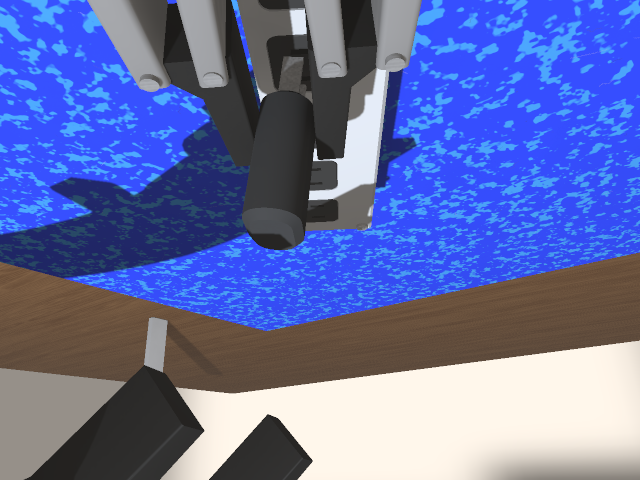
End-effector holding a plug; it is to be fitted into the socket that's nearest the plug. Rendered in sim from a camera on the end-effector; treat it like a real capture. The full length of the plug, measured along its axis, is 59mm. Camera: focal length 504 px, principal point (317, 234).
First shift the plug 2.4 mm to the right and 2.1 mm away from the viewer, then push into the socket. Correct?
Not yet. Tilt the plug's tail end 7° to the right, pivoting on its tip. Then make that move, and push it straight in.
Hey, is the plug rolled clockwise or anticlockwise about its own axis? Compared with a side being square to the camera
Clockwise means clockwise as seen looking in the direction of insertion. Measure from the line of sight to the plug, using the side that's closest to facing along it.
Anticlockwise
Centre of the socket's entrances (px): (302, 65)
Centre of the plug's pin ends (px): (295, 71)
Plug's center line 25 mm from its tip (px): (286, 134)
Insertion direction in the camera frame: [-0.03, -0.91, 0.41]
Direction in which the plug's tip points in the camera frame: [0.09, -0.91, 0.41]
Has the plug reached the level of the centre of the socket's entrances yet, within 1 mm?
No
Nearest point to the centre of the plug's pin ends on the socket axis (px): (302, 76)
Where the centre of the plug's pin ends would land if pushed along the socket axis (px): (295, 61)
